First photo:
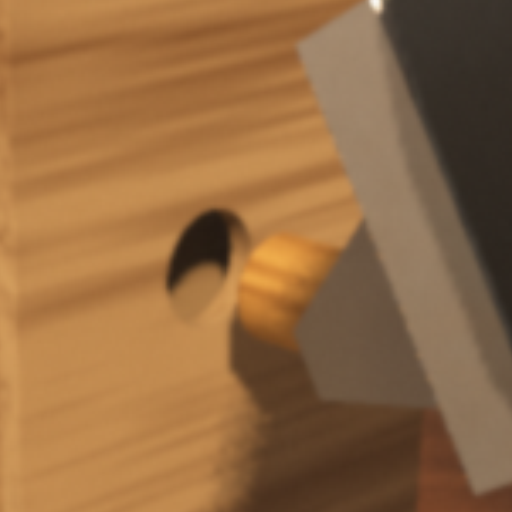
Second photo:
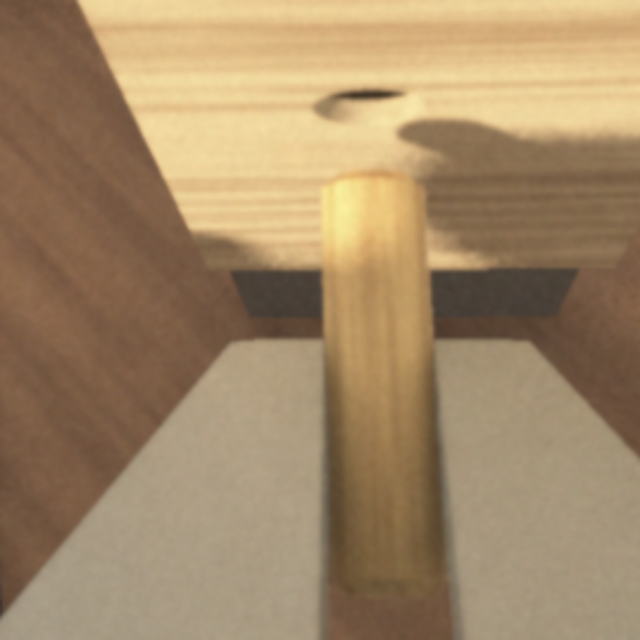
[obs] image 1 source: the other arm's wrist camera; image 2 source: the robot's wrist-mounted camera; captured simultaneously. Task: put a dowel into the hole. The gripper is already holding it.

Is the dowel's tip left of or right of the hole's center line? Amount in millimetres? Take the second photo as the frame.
0.0 mm
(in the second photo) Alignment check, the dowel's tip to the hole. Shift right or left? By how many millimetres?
0.0 mm
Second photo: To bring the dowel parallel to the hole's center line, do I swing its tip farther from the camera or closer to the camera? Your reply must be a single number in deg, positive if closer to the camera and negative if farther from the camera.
0
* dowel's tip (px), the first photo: x=266, y=283
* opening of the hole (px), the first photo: x=209, y=268
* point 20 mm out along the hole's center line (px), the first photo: x=398, y=325
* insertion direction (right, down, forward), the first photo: [-0.68, -0.33, 0.66]
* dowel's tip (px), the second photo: x=371, y=179
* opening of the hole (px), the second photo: x=369, y=107
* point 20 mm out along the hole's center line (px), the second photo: x=379, y=350
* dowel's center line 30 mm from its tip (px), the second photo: x=389, y=584
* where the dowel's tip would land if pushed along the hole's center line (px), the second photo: x=368, y=107
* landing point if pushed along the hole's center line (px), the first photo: x=209, y=266
